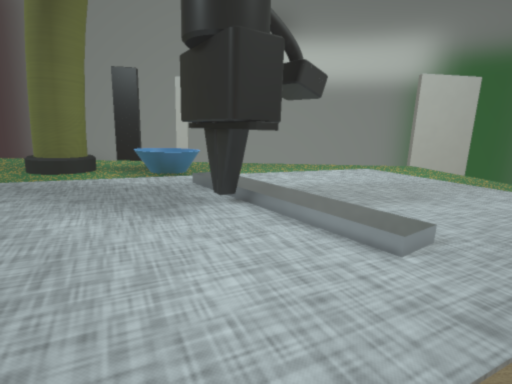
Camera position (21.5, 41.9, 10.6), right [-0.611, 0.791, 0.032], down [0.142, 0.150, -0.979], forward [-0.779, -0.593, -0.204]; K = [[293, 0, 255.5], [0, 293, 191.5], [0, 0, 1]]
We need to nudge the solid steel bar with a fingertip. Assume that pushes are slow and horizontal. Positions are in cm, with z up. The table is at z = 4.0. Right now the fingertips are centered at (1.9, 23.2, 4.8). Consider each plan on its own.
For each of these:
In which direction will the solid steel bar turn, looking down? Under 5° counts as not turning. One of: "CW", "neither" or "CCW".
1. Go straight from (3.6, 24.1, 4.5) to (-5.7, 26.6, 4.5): CW
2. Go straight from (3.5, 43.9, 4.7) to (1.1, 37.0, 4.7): neither
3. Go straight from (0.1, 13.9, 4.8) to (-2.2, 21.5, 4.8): CW
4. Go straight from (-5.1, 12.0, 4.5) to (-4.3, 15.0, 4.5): neither
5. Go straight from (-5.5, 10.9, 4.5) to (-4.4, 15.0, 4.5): neither
